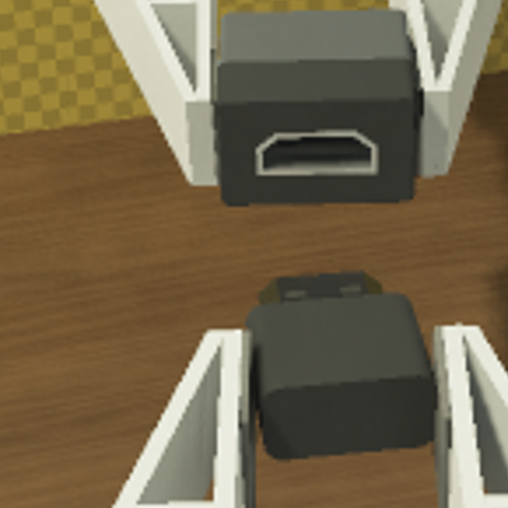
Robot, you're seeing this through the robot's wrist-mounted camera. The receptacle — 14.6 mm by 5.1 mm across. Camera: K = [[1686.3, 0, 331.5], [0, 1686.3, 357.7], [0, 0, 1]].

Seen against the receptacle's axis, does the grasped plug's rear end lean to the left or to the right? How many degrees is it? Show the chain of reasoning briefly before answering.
Tip at (319, 290)
20 mm back along its center line: (342, 385)
If it were straight, that would be at (321, 406)
The difference has a component of 21.6 px to the right
At about 9.63 px/mm, that's 21.6 / 9.63 = 2.2 mm
Its rear end leans asin(2.2 / 20) = 6° that way, so its tip points to the left
Answer: right, 6°
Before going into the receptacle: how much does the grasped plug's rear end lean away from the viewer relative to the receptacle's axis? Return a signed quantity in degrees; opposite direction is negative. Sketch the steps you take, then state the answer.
If it were straight, the grasped plug would be seen about 37° from end-on
It's seen about 30° from end-on
Its rear end leans 37 - 30 = 7° toward the viewer, so its tip points away from the viewer
Answer: -7
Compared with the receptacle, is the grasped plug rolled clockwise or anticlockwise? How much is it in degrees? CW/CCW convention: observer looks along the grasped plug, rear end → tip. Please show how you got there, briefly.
Across its tip, its midline runs from (257, 295) to (380, 285)
Matched to the receptacle, that would run from (257, 295) to (380, 285)
So it's rolled about 0°
Answer: 0°
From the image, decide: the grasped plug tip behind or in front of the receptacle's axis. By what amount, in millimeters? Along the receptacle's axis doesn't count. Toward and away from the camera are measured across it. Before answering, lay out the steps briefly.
Tip at (319, 290), receptacle at (316, 153)
Gap along the axis ≈ 38.8 mm
Pushed straight in, it lands at (316, 112)
Its miss has a component of 41.3 px toward the viewer
Scale that way ≈ 6.48 px/mm
Offset = 41.3 / 6.48 = 6.4 mm
Answer: in front, 6.4 mm
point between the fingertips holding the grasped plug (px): (343, 379)
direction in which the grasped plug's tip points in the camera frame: [-0.13, -0.53, 0.84]
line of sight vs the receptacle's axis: 32°
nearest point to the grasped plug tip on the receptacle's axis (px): (320, 334)
